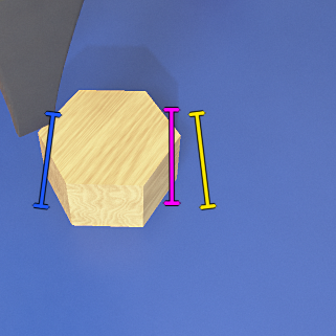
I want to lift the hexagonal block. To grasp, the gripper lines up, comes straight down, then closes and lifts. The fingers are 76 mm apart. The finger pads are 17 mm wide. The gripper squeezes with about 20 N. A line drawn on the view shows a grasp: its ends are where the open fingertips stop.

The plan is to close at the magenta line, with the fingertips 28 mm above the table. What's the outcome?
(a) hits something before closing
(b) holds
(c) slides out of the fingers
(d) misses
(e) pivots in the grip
c
